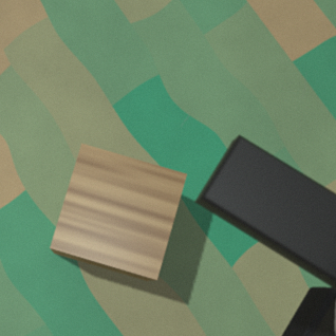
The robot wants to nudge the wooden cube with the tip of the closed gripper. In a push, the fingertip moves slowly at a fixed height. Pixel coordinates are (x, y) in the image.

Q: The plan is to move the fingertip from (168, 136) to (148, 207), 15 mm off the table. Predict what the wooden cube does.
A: It slides, and turns clockwise by about 25° (seen from above).
